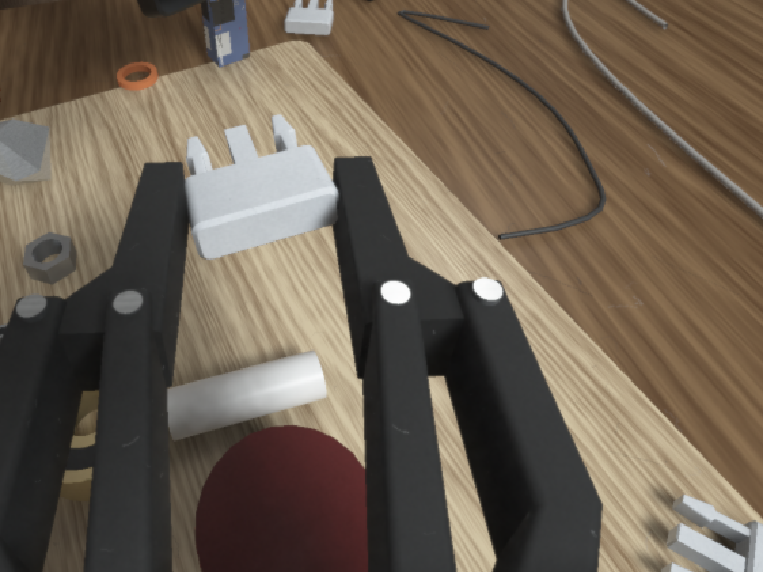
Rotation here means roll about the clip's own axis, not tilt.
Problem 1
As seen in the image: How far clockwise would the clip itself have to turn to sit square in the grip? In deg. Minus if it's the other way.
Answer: +9
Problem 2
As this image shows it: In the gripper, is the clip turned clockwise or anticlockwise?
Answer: Anticlockwise
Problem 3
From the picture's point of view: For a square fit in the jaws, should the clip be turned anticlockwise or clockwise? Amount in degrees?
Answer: Clockwise, 9°
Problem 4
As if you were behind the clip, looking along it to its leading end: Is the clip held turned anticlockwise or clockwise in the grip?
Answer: Anticlockwise
